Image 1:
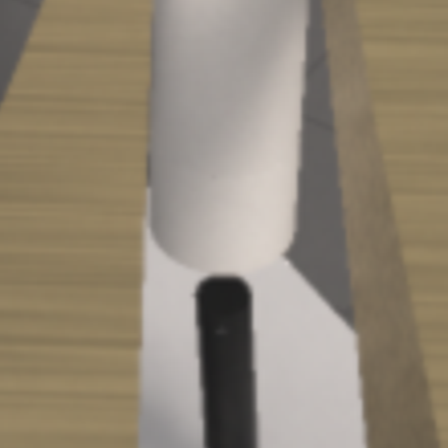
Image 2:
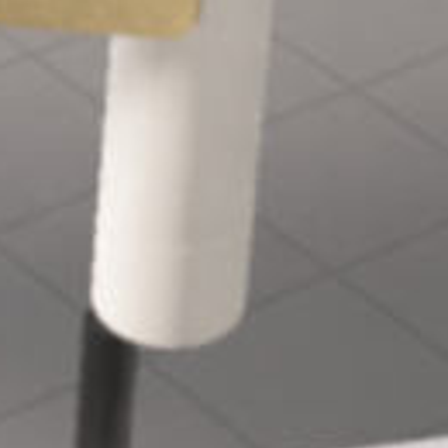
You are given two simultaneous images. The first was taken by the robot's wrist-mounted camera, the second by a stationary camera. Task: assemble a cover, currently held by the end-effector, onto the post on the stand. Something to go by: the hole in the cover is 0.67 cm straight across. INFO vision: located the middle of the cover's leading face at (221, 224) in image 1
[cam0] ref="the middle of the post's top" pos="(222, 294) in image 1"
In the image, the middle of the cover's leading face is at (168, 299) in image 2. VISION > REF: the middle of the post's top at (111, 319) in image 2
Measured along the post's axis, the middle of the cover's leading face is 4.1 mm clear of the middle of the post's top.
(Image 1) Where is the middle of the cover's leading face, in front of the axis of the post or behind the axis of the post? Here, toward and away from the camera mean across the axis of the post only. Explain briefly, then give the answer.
Image 1: bottom at (221, 224), post at (222, 294)
Image 2: bottom at (168, 299), post at (111, 319)
Let g be the gap along the axis, d the offset away from image 1's camera, and s the offset to the right in image 1
s ≈ 0.3 mm
In image 1 it looks 7.3 mm out along the axis: 0.71 g + 0.71 d = 7.3
In image 2 it looks 6.0 mm across the axis (right is positive): 0.98 d - 0.22 s = 6.0
Solving: g = 4.1 mm, d = 6.2 mm
Final answer: behind

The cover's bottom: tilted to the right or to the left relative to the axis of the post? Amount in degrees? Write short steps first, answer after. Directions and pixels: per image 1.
Bottom at (221, 224)
20 mm back along its center line: (227, 76)
If it were straight, that would be at (213, 78)
The difference has a component of 14.5 px to the right
At about 9.36 px/mm, that's 14.5 / 9.36 = 1.5 mm
Its back end leans asin(1.5 / 20) = 4° that way, so its bottom points to the left
Final answer: left, 4 deg

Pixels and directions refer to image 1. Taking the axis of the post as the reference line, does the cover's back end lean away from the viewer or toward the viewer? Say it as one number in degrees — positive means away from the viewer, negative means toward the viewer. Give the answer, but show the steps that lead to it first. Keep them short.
Bottom at (221, 224)
20 mm back along its center line: (227, 76)
If it were straight, that would be at (213, 78)
The difference has a component of 2.3 px away from the viewer
At about 6.08 px/mm, that's 2.3 / 6.08 = 0.4 mm
Its back end leans asin(0.4 / 20) = 1° that way, so its bottom points toward the viewer
Final answer: 1
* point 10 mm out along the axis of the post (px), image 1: (218, 223)
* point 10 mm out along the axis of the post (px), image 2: (117, 241)
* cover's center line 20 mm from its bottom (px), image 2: (181, 149)
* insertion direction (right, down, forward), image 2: [-0.08, 0.91, 0.40]
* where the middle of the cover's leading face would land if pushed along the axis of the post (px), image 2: (166, 331)
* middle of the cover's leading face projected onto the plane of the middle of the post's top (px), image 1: (223, 252)
